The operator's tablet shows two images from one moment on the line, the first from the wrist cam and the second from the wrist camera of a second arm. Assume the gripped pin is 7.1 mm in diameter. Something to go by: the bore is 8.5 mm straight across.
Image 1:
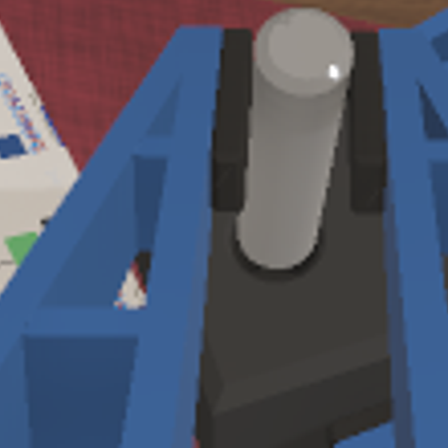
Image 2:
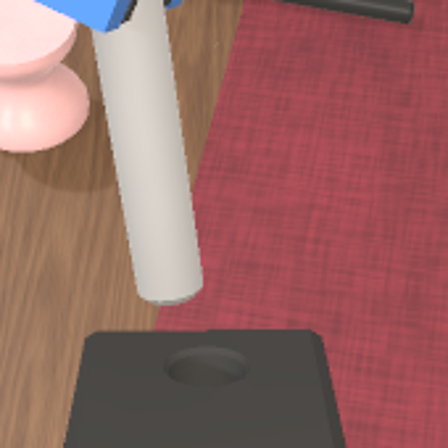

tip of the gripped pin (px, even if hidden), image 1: [276, 235]
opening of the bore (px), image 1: [274, 237]
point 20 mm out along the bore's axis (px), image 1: [280, 128]
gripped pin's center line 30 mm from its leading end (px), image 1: [298, 92]
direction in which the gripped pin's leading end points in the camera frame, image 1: [-0.08, 0.46, 0.88]
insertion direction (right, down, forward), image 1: [-0.05, 0.56, 0.82]
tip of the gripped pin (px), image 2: [171, 295]
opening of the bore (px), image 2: [207, 365]
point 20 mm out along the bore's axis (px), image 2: [205, 188]
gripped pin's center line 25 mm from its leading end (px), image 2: [133, 53]
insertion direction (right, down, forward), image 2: [-0.01, 0.85, 0.53]
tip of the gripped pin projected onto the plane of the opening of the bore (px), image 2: [173, 360]
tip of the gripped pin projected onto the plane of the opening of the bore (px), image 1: [274, 274]
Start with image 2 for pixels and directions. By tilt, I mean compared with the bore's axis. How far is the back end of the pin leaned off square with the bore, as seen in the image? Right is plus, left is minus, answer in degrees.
-7°
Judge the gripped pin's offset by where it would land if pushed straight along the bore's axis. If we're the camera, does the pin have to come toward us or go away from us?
toward us
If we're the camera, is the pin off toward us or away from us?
away from us
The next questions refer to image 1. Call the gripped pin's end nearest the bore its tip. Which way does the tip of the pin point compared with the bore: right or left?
Left
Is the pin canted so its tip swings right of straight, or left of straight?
Left
